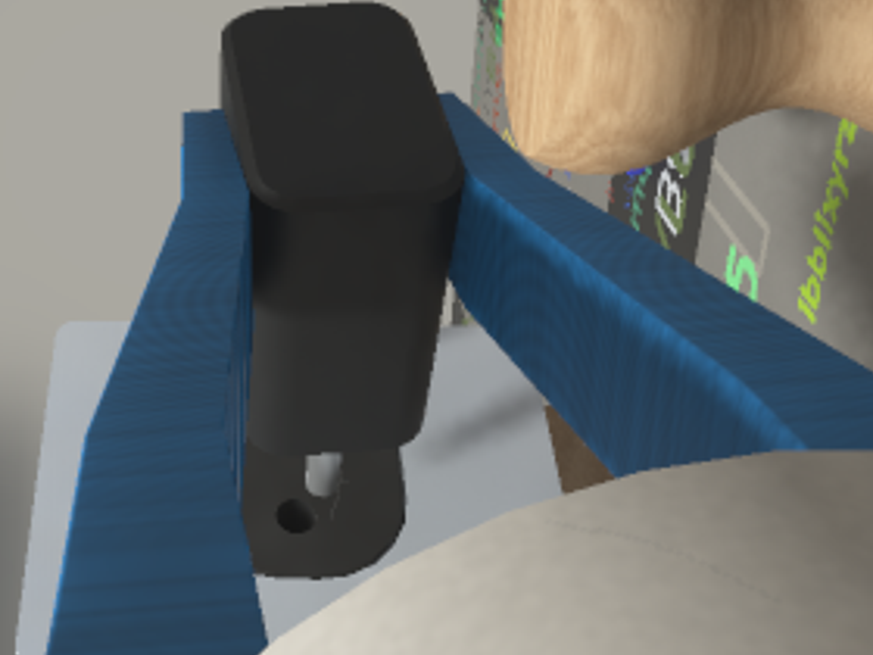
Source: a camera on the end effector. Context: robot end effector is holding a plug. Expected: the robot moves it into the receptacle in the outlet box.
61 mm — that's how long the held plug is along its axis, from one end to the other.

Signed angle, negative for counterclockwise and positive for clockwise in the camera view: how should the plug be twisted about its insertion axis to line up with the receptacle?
6.9°
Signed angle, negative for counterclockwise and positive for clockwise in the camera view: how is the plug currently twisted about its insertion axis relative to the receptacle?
-6.9°
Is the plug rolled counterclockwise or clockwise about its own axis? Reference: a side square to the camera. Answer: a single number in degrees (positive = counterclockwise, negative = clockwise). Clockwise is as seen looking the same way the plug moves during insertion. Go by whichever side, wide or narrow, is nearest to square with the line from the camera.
12.8
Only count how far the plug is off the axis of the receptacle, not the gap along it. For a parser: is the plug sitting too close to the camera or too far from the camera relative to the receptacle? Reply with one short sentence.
It is too far from the camera.
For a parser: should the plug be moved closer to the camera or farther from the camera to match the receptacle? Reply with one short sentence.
It should be moved closer to the camera.
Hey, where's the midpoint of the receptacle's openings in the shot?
(293, 457)
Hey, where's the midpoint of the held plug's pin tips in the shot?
(310, 427)
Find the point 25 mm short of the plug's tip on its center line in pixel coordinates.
(319, 307)
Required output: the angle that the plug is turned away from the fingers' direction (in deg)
70.2 deg
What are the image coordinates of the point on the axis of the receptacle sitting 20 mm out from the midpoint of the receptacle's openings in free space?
(299, 367)
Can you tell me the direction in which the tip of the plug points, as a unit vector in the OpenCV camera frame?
[0.04, 0.75, 0.66]
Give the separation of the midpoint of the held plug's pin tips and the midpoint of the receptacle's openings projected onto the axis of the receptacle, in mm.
5 mm
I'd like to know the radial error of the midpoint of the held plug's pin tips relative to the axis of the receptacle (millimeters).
3 mm
